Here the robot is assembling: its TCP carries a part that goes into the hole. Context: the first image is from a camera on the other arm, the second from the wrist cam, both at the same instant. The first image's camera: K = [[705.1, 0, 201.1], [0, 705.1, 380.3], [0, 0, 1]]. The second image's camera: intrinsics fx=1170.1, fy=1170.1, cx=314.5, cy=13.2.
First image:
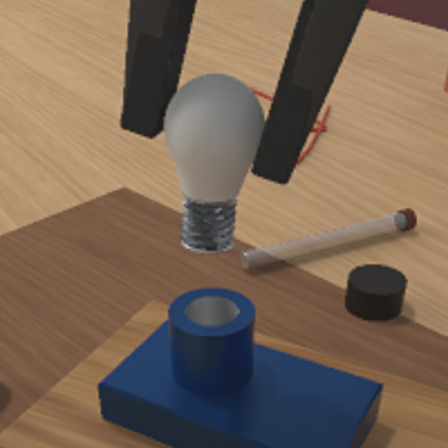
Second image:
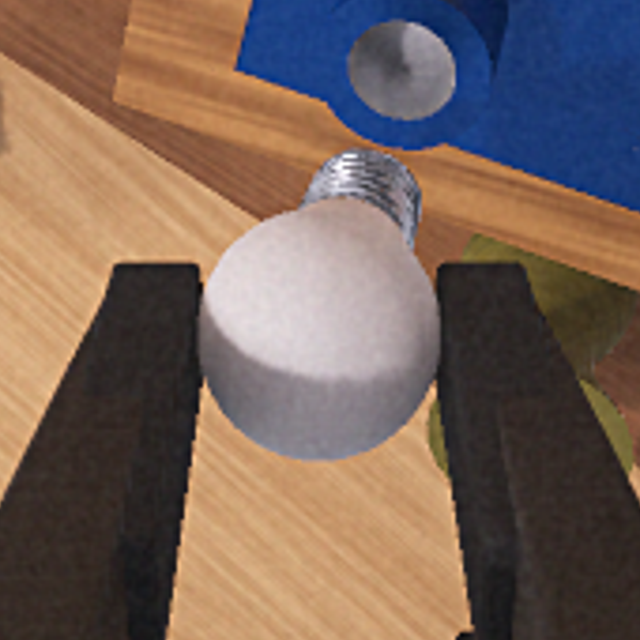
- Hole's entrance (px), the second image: (401, 71)
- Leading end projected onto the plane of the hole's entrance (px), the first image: (208, 321)
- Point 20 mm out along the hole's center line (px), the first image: (211, 248)
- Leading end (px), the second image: (366, 197)
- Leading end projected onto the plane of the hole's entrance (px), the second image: (402, 104)
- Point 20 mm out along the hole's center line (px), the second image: (371, 143)
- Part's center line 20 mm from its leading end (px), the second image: (336, 282)
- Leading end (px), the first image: (207, 244)

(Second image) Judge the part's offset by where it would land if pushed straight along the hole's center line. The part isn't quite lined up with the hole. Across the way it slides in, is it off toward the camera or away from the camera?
away

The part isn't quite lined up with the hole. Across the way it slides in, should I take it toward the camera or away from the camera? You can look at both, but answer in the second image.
toward

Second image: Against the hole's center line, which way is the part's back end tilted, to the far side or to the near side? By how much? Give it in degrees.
Near side, 7°

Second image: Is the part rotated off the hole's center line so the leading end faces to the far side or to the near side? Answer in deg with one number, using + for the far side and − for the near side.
7
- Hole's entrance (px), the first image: (211, 310)
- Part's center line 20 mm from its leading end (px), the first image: (212, 167)

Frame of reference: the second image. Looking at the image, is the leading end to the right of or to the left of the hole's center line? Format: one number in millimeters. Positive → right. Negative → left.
1.8

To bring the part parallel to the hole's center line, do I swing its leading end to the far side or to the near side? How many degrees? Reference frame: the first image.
Far side, 5°

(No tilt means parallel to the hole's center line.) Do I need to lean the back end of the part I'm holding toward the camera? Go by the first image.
Yes.

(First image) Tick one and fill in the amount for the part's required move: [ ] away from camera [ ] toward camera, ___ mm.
Away from camera, 5.1 mm
